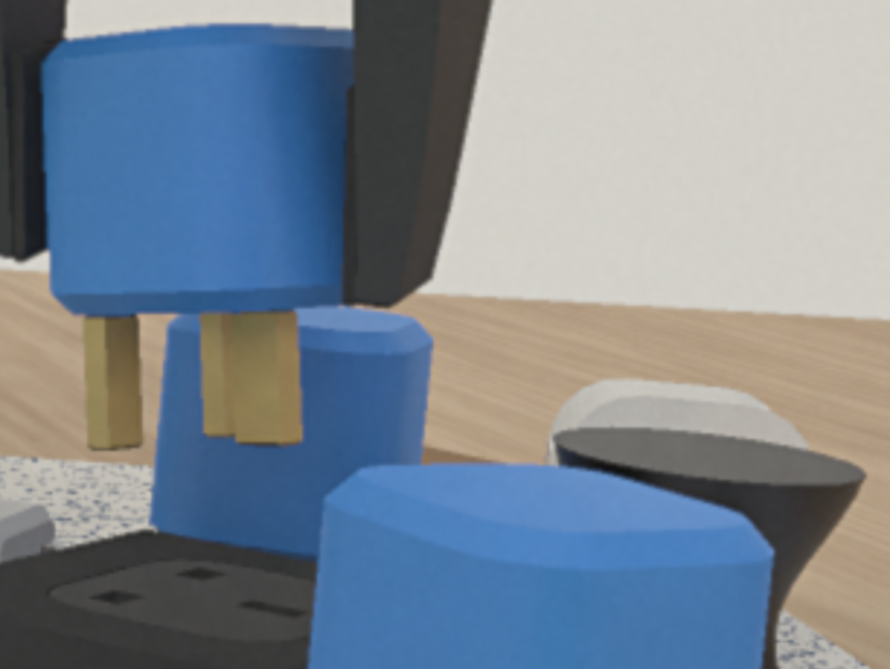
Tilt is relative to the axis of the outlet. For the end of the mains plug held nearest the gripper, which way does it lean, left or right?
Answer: left
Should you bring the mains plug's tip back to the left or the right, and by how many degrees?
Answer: The left, 7.6°
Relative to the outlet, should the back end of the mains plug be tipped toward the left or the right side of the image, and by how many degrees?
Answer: Toward the right side, 7.6 degrees
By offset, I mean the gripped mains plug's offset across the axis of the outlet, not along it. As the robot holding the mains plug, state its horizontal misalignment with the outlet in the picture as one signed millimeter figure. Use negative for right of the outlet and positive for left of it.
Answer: +1.4 mm
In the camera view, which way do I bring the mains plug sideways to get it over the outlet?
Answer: To the right
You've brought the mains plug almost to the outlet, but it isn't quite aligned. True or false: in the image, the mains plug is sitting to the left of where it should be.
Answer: True
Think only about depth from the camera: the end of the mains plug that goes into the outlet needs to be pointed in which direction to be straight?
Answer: Away from the camera
